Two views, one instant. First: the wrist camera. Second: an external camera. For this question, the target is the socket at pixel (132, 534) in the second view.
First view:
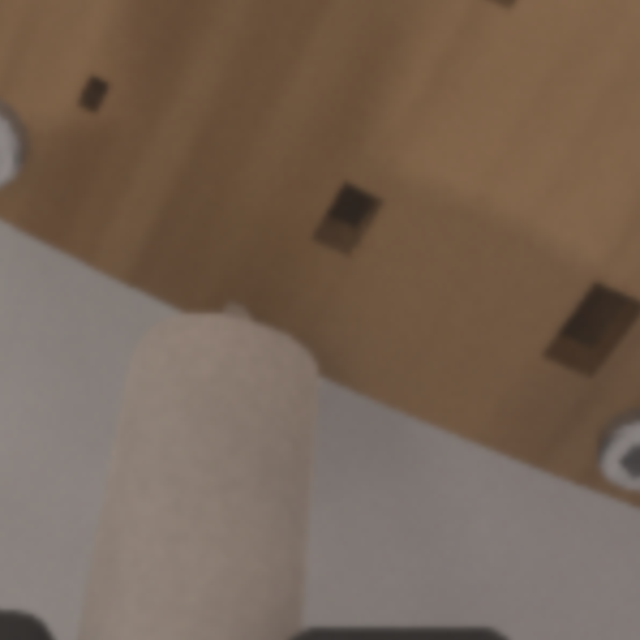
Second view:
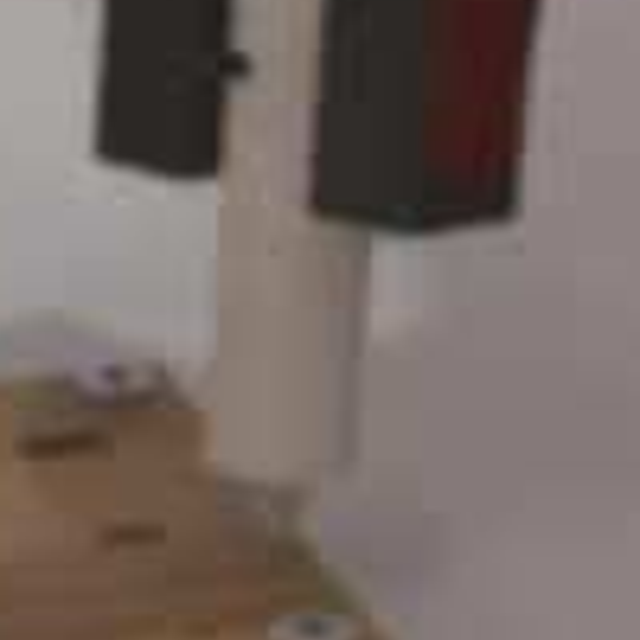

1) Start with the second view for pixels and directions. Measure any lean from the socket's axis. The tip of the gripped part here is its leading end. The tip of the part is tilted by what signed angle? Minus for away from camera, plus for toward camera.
+11°
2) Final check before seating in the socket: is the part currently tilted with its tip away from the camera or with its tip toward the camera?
It is tilted with its tip 11° toward the camera.
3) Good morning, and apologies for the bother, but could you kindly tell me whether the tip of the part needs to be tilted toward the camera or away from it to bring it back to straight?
Away
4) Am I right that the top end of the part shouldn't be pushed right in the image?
Yes
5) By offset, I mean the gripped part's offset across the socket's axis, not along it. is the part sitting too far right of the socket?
yes
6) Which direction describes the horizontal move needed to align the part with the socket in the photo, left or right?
Left
